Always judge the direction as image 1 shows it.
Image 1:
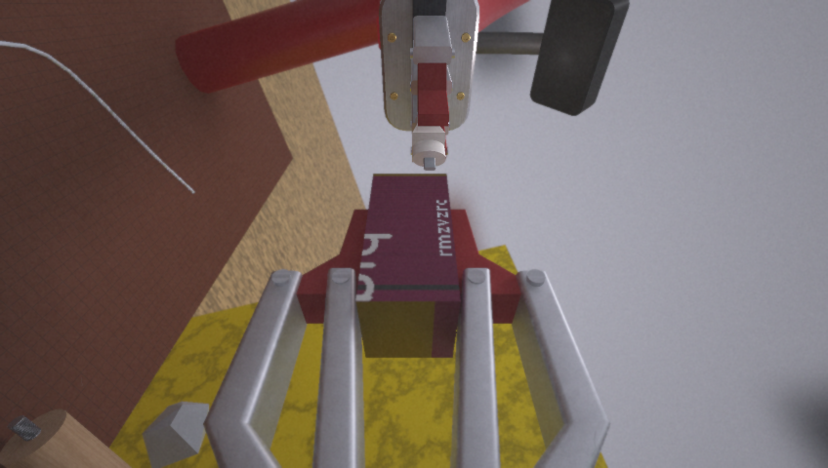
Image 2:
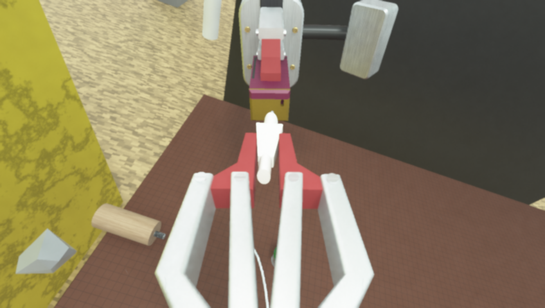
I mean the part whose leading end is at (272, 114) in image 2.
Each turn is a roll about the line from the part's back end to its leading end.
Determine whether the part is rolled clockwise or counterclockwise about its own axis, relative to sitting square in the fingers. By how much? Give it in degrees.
0 degrees
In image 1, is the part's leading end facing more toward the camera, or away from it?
toward
